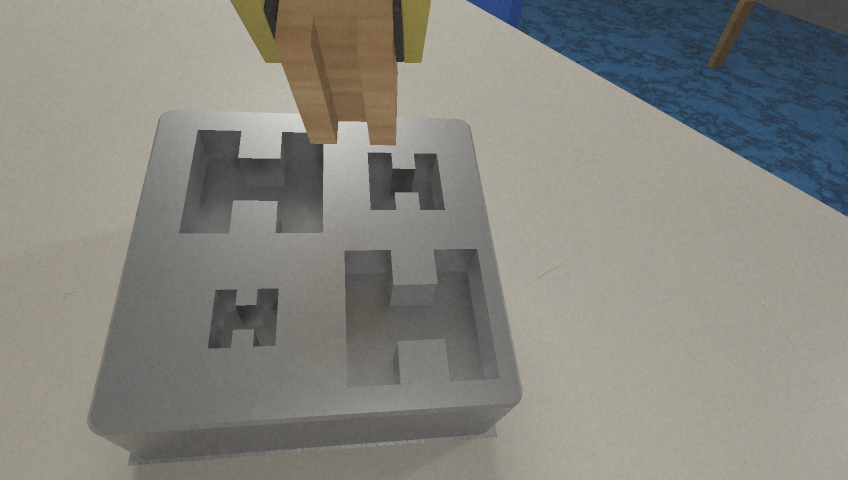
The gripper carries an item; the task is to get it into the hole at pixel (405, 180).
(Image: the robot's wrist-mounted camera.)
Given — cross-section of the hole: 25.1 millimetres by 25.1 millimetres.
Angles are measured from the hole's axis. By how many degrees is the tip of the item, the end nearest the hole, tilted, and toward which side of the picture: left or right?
5° to the right

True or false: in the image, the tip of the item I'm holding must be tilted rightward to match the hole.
False

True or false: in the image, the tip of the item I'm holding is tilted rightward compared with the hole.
True

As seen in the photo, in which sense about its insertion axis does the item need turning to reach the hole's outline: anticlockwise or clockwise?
anticlockwise

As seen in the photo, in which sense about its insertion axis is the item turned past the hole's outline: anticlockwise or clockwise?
clockwise

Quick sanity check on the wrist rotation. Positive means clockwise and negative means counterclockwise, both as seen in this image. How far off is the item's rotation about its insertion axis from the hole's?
5°

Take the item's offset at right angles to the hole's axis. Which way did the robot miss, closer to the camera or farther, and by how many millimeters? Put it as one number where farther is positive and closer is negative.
-1.8 mm

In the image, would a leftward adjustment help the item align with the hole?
No

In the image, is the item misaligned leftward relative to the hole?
Yes

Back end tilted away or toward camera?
toward

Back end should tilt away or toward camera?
away
